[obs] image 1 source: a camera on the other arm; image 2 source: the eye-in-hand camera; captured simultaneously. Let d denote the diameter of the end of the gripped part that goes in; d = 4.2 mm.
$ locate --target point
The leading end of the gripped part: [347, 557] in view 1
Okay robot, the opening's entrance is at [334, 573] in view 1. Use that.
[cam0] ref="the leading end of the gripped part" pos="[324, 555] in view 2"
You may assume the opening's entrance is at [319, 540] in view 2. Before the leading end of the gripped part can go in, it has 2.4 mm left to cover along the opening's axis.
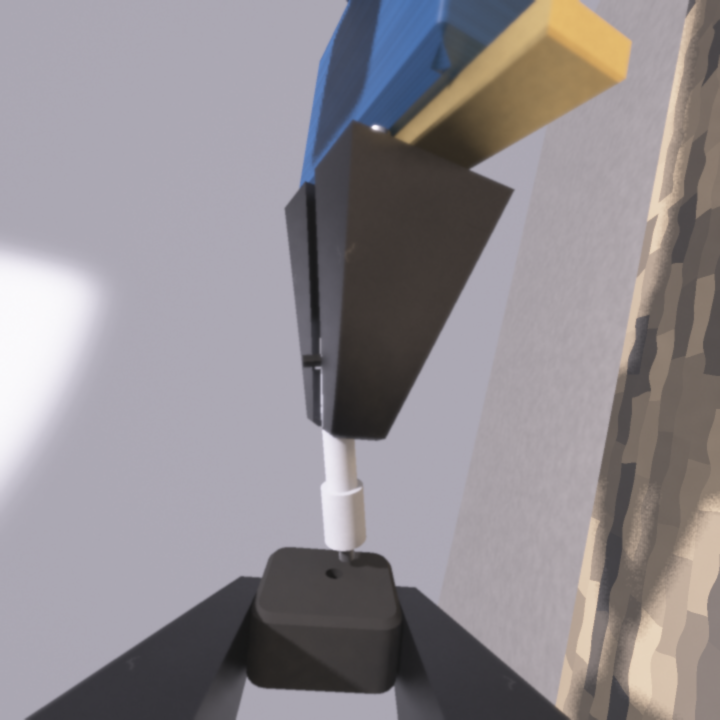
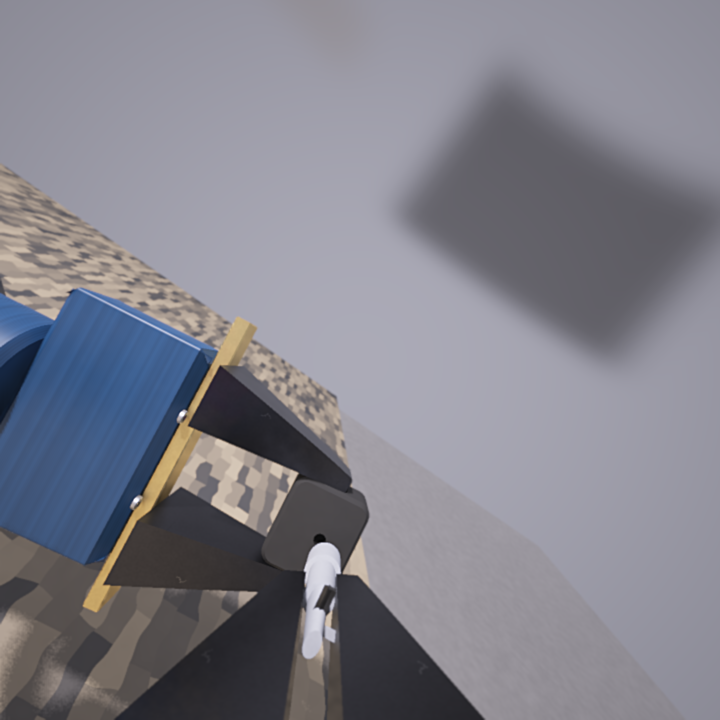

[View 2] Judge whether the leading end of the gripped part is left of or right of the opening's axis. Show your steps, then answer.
Tip at [324, 555], opening at [319, 540]
Gap along the axis ≈ 2.4 mm
Pushed straight in, it lands at [324, 552]
Its miss has a component of 6.2 px right
Scale that way ≈ 2.73 px/mm
Offset = 6.2 / 2.73 = 2.3 mm
Answer: right
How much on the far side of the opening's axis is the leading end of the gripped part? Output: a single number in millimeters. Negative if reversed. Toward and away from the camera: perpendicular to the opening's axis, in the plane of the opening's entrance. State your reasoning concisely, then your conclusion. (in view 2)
View 2: tip at [324, 555], opening at [319, 540]
View 1: tip at [347, 557], opening at [334, 573]
Let g be the gap along the axis, d the offset away from view 2's camera, and s the offset to the right in view 2
s ≈ 2.3 mm
In view 2 it looks 5.0 mm out along the axis: 0.38 g + 0.92 d - 0.02 s = 5.0
In view 1 it looks 4.0 mm out along the axis: 0.86 g + 0.21 d + 0.46 s = 4.0
Solving: g = 2.3 mm, d = 4.5 mm
Answer: 4.5
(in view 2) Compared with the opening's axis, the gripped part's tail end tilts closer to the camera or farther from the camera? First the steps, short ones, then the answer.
Tip at [324, 555]
50 mm back along its center line: [316, 613]
If it were straight, that would be at [319, 654]
The difference has a component of 39.1 px closer to the camera
At about 4.37 px/mm, that's 39.1 / 4.37 = 8.9 mm
Its tail end leans asin(8.9 / 50) = 10° that way, so its tip points farther from the camera
Answer: closer
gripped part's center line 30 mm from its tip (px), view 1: [339, 452]
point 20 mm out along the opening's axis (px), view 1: [341, 498]
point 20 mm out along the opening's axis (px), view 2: [317, 566]
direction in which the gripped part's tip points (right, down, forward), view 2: [-0.05, 0.22, 0.98]
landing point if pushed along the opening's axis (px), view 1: [346, 566]
